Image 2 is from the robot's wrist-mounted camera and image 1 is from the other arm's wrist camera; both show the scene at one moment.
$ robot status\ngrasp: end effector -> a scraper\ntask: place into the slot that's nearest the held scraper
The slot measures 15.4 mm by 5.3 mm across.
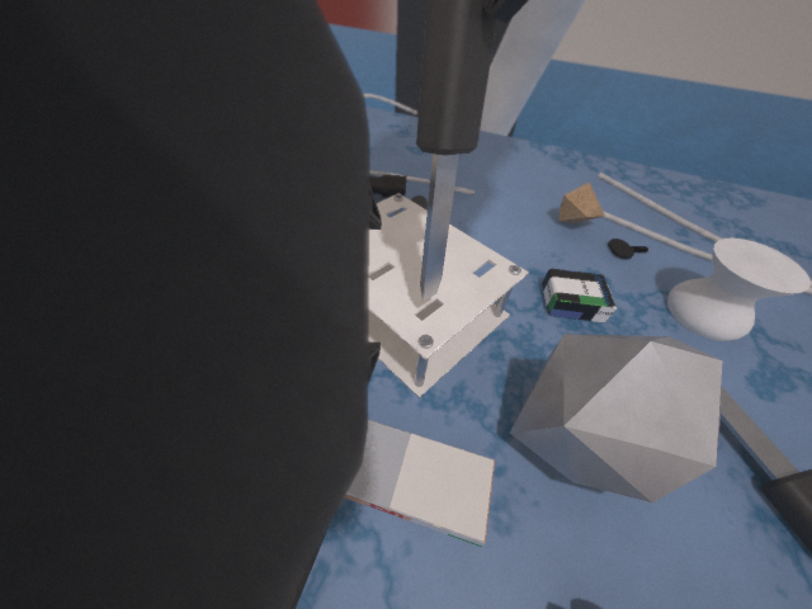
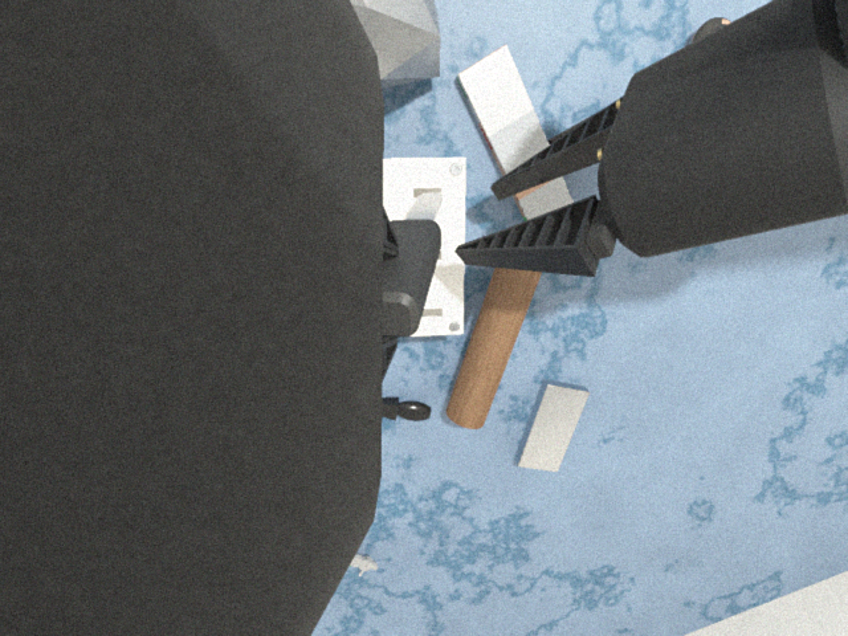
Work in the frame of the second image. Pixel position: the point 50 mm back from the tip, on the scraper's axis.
(417, 228)
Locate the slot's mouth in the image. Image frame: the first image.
(429, 309)
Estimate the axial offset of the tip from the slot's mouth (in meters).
0.0095 m
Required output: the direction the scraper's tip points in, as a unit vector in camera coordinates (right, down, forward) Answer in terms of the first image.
[-0.07, 0.85, 0.52]
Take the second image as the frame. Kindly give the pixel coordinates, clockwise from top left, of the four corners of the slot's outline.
(413, 188), (442, 187), (442, 197), (413, 198)
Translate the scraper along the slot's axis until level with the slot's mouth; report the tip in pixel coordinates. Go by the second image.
(430, 192)
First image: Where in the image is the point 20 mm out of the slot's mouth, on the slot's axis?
(434, 278)
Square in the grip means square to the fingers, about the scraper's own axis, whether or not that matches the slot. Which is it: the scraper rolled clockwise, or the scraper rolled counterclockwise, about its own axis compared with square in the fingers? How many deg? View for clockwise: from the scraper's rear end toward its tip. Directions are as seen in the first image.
0°
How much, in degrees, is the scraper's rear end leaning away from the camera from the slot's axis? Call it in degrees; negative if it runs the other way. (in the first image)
17
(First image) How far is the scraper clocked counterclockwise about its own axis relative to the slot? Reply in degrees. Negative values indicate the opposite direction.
3
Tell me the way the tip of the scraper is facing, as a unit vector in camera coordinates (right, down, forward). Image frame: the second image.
[0.13, -0.53, 0.84]
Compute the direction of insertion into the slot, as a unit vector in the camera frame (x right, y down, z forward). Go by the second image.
[-0.09, -0.34, 0.94]
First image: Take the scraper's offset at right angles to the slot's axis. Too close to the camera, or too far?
Too close.
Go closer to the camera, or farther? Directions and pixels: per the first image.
Farther.
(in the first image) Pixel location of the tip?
(429, 296)
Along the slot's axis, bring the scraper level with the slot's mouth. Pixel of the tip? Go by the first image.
(427, 310)
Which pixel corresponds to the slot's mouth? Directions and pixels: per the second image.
(427, 193)
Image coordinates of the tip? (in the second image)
(432, 194)
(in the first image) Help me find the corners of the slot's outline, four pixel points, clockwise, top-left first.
(413, 314), (436, 297), (444, 304), (421, 321)
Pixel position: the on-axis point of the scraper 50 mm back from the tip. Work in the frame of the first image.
(443, 177)
